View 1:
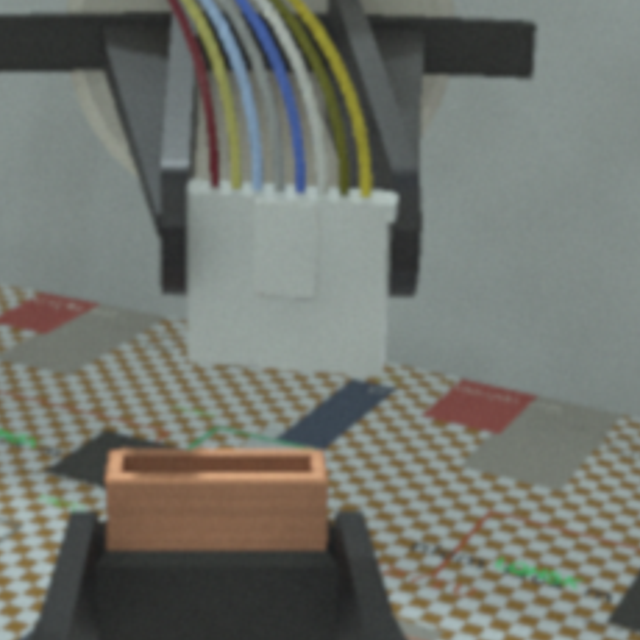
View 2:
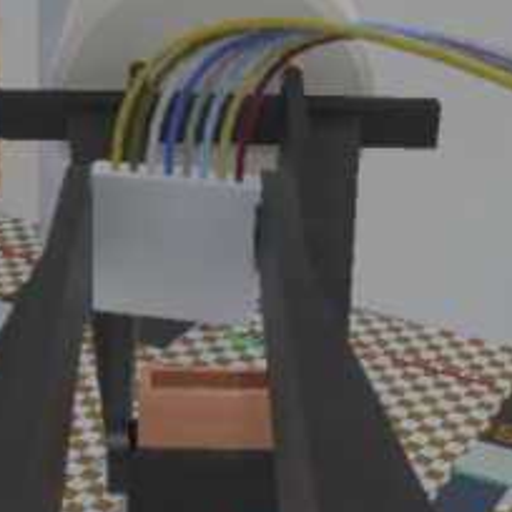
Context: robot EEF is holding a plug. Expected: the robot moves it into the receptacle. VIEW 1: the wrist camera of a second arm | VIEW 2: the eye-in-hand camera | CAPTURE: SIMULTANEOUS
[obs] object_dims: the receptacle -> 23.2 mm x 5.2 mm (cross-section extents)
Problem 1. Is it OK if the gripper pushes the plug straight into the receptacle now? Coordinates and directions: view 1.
Not yet. Turn the plug 11.5 degrees anticlockwise, as seen from its upper end. Move the plug 8.3 mm to the left and 2.3 mm nearer to the camera. Then slide it straight in.
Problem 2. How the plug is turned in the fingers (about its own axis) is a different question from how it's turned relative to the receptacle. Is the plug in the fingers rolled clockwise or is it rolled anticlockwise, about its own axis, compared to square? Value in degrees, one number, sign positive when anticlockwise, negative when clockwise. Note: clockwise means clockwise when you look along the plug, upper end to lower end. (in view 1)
-11.5
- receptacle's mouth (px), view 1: (216, 463)
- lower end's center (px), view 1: (287, 363)
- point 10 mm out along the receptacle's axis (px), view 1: (216, 388)
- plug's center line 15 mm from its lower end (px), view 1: (289, 243)
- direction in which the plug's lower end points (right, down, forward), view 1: [0.00, 0.87, 0.50]
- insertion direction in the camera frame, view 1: [0.00, 0.87, 0.50]
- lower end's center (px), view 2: (173, 312)
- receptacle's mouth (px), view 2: (228, 379)
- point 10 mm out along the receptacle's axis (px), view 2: (230, 321)
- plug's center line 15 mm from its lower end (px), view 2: (175, 217)
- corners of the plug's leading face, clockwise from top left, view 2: (101, 295), (254, 313), (249, 328), (92, 310)
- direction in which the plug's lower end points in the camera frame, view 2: [-0.02, 0.93, 0.37]
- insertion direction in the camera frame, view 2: [-0.02, 0.93, 0.37]
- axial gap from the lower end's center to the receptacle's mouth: 12.4 mm
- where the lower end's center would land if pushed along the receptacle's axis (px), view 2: (172, 385)
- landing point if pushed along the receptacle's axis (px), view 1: (285, 456)
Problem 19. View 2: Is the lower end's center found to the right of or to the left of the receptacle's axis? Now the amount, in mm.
8.3 mm left
